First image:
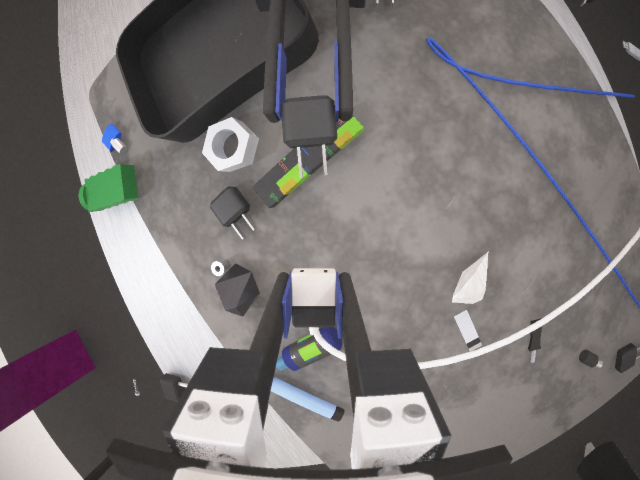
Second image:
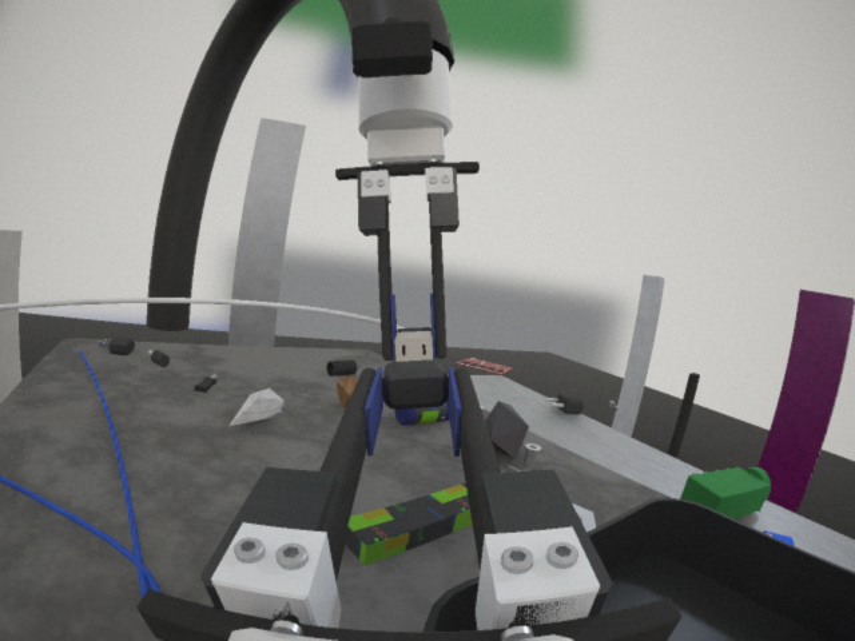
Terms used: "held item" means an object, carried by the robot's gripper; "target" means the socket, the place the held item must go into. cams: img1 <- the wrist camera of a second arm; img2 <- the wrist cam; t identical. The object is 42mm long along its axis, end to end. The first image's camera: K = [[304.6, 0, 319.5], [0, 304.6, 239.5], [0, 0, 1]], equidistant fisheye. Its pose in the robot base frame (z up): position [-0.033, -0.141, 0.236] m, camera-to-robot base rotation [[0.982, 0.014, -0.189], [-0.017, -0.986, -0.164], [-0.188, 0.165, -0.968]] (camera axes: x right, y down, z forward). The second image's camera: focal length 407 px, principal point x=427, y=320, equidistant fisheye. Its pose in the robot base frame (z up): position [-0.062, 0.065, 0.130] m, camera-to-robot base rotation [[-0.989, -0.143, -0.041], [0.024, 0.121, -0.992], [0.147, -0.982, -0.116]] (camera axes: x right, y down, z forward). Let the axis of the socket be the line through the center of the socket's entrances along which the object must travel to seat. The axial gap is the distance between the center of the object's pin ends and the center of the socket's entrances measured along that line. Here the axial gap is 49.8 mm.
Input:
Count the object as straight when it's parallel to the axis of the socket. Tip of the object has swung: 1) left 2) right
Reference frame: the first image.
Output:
2

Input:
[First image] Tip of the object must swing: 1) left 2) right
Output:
1

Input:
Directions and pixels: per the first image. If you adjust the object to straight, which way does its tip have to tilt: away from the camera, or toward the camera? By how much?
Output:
Toward the camera, 6.6 degrees

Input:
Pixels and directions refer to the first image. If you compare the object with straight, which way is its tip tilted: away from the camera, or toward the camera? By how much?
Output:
Away from the camera, 6.6 degrees

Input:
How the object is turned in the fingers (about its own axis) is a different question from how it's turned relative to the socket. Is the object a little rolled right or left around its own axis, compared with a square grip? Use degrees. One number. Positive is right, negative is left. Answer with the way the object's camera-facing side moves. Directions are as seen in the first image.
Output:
2.7

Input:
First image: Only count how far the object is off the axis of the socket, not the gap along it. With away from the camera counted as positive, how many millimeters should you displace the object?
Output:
4.3 mm

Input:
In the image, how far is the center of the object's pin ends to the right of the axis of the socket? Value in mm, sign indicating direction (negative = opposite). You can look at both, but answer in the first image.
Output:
-0.1
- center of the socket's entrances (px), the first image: x=313, y=271
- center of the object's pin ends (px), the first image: x=313, y=176
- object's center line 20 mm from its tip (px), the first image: x=310, y=139
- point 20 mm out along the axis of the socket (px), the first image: x=313, y=233
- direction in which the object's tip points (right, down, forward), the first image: [0.08, 0.98, 0.19]
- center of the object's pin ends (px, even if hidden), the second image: x=411, y=369
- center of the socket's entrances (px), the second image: x=414, y=350
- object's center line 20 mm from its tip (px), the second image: x=413, y=378
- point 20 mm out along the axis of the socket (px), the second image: x=413, y=359
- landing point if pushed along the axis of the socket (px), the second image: x=413, y=343
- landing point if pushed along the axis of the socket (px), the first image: x=313, y=272
